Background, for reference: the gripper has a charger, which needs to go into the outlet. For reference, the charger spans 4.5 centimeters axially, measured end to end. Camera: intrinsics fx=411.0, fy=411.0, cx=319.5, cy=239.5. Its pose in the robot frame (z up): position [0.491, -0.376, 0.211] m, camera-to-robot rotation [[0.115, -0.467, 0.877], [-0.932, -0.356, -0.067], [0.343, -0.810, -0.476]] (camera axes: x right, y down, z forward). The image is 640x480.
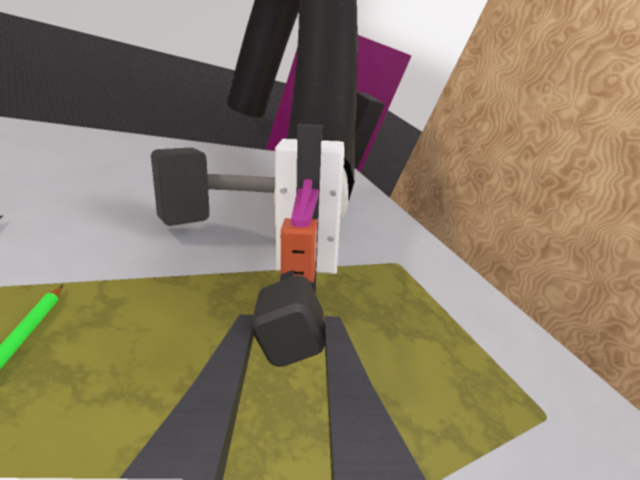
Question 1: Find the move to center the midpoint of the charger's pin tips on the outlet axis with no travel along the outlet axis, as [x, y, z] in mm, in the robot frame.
[-0.2, -0.5, -1.9]
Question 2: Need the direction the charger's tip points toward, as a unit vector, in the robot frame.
[0.98, 0.09, -0.16]
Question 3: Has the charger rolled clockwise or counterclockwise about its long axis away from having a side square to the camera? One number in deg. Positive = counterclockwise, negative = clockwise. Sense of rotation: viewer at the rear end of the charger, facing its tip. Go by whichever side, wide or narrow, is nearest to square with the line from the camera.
28
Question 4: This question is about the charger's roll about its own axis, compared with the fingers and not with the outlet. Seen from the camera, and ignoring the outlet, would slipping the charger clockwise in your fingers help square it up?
Yes
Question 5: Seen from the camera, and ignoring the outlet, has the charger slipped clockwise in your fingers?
No
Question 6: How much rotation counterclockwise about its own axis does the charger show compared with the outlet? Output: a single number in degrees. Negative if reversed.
24
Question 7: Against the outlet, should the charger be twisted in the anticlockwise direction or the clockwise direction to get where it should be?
clockwise
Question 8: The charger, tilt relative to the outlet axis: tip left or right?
left
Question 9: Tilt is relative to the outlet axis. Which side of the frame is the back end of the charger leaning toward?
Right
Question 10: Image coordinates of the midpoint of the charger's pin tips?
(292, 283)
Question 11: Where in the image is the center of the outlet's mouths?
(297, 262)
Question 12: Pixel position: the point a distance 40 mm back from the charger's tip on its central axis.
(288, 331)
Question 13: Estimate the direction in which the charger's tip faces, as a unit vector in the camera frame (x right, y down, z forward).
[-0.02, -0.36, 0.93]
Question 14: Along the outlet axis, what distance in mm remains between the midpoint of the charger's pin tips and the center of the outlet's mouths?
28 mm
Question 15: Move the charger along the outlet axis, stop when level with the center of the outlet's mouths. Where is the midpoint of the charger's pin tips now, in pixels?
(298, 259)
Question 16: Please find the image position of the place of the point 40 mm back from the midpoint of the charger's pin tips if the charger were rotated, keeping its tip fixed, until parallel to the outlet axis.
(282, 332)
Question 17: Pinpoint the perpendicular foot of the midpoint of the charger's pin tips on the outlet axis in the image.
(292, 287)
